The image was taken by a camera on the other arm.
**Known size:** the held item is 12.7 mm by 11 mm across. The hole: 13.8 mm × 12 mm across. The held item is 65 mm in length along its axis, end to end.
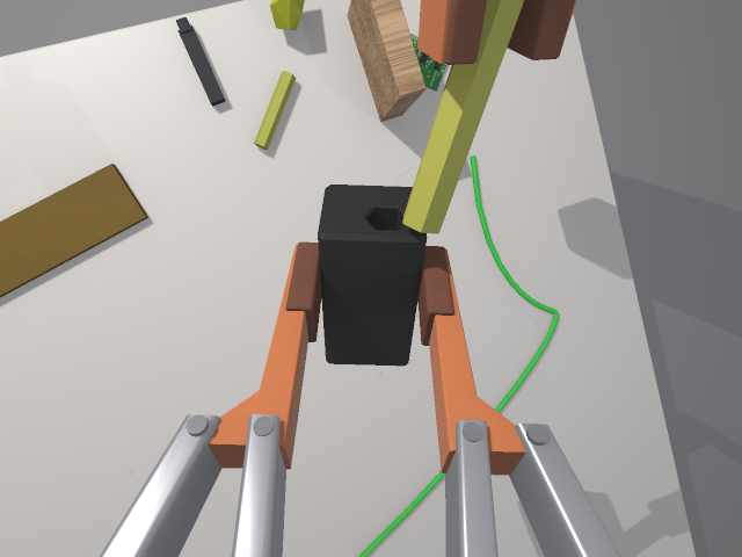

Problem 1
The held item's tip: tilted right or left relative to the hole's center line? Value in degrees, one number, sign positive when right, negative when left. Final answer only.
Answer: -11.6

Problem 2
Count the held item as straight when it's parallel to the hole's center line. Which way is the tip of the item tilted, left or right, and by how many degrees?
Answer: Left, 11.6 degrees

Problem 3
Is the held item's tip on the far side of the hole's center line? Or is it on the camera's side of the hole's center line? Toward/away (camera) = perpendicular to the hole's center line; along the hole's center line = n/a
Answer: Camera's side

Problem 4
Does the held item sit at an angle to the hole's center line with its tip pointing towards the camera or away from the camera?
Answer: Towards

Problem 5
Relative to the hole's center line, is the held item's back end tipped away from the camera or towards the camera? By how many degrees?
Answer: Away, 16.1 degrees

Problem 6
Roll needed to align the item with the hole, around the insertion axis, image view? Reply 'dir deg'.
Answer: cw 22.8

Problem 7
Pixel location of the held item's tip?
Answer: (420, 225)

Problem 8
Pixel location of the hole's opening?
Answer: (387, 217)

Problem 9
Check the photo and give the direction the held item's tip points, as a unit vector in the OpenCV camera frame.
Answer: [-0.26, 0.85, 0.46]

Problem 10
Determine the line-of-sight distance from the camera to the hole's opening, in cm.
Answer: 13.9 cm

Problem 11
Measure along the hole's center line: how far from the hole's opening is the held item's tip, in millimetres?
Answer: 2 mm

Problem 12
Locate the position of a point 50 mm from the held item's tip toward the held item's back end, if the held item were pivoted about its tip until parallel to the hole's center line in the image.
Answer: (445, 40)

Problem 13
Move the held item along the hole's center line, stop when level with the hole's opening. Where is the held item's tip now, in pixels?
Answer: (419, 231)
